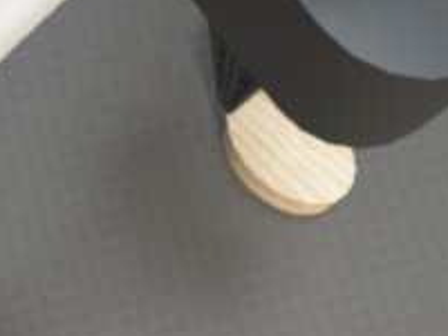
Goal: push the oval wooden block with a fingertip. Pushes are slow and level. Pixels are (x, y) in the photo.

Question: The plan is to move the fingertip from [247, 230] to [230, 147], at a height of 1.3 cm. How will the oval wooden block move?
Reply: It slides, and turns clockwise by about 15° (seen from above).
